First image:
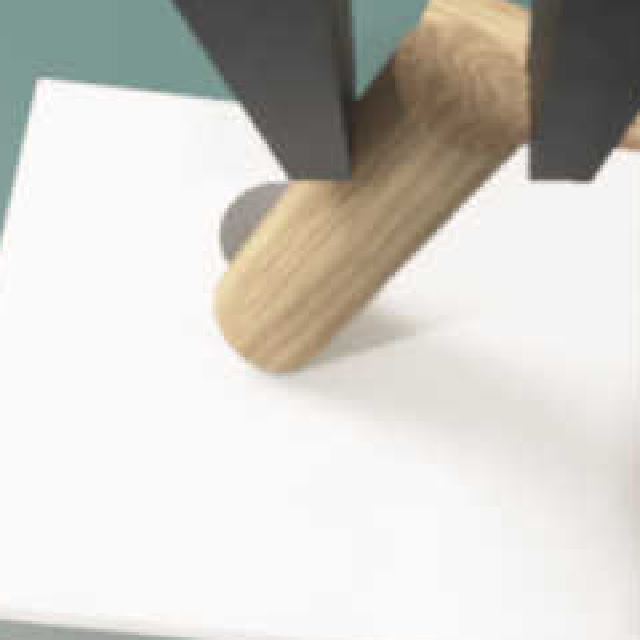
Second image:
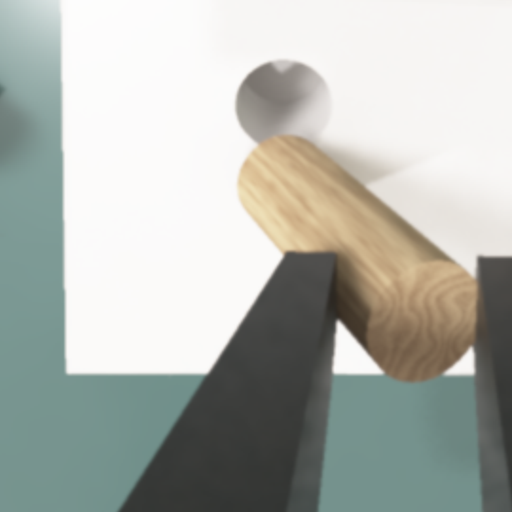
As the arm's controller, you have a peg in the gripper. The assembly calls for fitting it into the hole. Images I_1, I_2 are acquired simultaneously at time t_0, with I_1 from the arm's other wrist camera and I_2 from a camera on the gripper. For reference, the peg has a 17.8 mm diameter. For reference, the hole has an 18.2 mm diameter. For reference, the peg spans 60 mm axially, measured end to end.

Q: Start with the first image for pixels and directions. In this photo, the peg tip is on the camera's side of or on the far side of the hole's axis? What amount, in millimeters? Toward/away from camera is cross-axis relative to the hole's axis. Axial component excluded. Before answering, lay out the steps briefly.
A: The first image: tip at [271, 312], hole at [279, 235]
The second image: tip at [282, 180], hole at [283, 105]
Let g be the gap along the axis, d the offset away from the first image's camera, and s the offset to the right in the first image
s ≈ -0.2 mm
In the first image it looks -11.0 mm out along the axis: 0.44 g + 0.9 d = -11.0
In the second image it looks 14.0 mm out along the axis: 0.35 g - 0.94 d + 0.02 s = 14.0
Solving: g = 3.1 mm, d = -13.7 mm
Answer: camera's side, 13.7 mm
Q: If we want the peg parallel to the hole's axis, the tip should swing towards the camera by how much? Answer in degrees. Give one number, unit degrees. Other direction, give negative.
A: -5
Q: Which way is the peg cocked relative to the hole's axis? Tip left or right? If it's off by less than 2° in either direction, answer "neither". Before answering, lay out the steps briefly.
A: Tip at [271, 312]
50 mm back along its center line: [426, 134]
If it were straight, that would be at [286, 138]
The difference has a component of 141.1 px right
At about 8.77 px/mm, that's 141.1 / 8.77 = 16.1 mm
Its back end leans asin(16.1 / 50) = 19° that way, so its tip points left
Answer: left
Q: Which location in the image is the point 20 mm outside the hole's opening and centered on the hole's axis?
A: [285, 171]
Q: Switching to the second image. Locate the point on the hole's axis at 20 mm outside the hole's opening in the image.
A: [284, 147]
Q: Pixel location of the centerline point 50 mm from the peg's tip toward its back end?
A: [395, 291]
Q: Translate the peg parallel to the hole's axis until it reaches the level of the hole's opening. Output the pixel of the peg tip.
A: [282, 173]
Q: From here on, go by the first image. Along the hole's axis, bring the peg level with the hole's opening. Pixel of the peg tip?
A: [271, 321]
